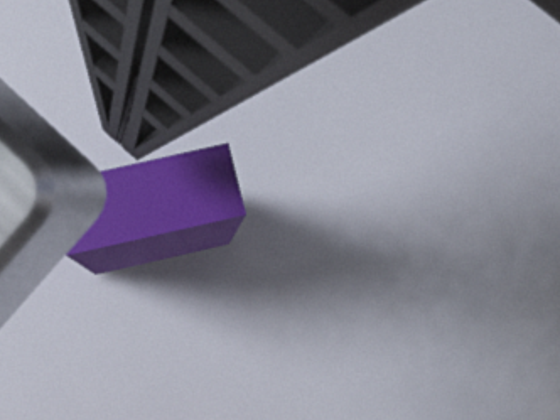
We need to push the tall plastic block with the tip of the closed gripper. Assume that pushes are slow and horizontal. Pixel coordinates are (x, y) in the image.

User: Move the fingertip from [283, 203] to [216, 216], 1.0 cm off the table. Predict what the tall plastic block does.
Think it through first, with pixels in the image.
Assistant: In the image, it goes mostly left.
The center of mass is at [152, 217]. Projected to the push's height, it's at [155, 228].
The push's line passes through the center of mass.
Pushing left, through the center of mass, slides it with almost no turn.
Answer: It slides along with almost no turn.
